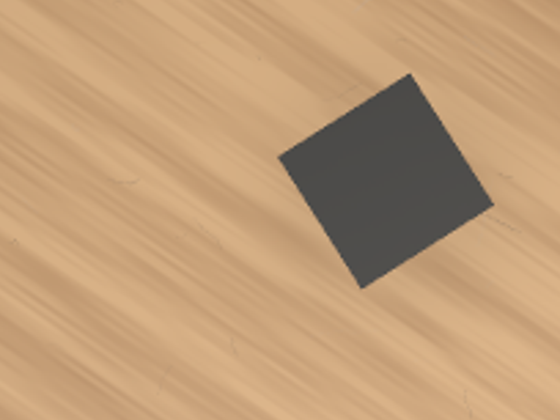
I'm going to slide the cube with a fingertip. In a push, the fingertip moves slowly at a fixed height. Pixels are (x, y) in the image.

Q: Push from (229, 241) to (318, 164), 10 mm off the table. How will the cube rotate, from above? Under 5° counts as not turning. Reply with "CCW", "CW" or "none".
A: CW
